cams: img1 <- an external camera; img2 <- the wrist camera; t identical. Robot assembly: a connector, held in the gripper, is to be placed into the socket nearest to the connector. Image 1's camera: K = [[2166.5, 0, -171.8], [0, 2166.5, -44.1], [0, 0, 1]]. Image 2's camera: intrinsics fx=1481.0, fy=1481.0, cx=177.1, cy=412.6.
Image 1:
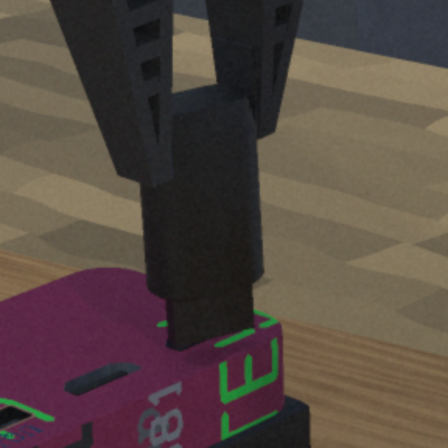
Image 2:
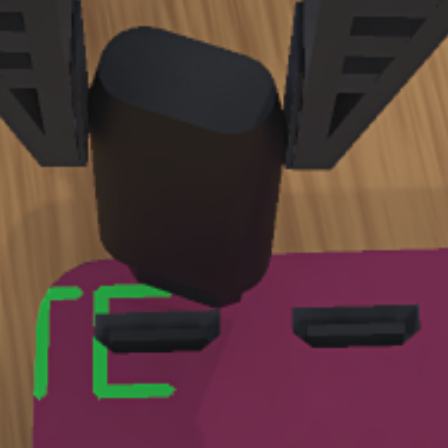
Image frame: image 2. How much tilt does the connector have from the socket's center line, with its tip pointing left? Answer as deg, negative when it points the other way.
+4.4
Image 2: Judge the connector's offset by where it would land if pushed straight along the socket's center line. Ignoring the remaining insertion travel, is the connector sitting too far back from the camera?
Yes.
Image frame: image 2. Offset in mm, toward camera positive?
-4.6 mm
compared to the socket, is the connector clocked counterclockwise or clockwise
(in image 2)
clockwise
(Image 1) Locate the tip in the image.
(208, 333)
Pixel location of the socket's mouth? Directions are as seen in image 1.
(199, 334)
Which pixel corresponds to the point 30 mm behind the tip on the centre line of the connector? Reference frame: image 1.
(198, 159)
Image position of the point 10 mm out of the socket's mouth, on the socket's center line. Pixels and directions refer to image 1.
(197, 276)
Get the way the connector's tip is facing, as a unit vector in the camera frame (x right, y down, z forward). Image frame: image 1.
[0.11, 0.95, 0.28]
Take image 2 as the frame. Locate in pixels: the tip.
(184, 280)
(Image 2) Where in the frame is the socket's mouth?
(157, 332)
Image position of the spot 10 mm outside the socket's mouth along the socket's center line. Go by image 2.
(149, 296)
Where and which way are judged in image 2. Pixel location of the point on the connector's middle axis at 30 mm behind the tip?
(186, 139)
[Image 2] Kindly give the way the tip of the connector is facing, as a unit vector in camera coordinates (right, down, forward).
[0.00, 0.37, 0.93]
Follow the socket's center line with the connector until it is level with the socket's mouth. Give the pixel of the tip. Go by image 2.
(185, 290)
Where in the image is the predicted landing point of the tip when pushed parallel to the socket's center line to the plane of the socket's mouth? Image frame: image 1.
(209, 349)
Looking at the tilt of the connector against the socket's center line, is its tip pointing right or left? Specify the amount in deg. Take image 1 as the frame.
Right, 1.5 degrees
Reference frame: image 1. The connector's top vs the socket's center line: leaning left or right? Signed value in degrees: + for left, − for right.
+1.5
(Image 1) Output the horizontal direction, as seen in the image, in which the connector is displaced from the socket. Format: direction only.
right
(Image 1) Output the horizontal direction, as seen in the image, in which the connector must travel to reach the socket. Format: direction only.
left
